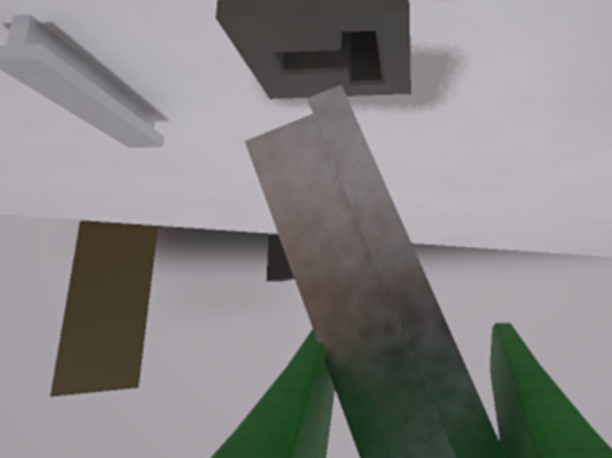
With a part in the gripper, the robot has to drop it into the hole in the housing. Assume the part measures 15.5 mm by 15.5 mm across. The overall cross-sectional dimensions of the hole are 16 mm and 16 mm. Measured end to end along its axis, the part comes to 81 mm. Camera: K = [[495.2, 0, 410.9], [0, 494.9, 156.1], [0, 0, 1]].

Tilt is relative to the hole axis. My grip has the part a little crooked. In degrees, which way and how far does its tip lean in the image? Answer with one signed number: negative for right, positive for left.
22°

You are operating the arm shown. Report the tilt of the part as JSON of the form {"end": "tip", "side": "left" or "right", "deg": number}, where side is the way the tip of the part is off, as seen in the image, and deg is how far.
{"end": "tip", "side": "left", "deg": 22}

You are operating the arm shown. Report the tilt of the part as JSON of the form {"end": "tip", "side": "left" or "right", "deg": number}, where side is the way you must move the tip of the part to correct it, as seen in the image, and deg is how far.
{"end": "tip", "side": "right", "deg": 22}

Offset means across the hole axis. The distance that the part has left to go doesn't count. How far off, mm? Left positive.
4.1 mm

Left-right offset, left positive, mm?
4.1 mm

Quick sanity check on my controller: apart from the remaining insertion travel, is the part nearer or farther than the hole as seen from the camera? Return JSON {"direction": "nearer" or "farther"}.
{"direction": "nearer"}

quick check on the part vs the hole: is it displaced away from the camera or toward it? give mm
toward the camera, 0.7 mm

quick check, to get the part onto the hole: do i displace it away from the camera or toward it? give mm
away from the camera, 0.7 mm
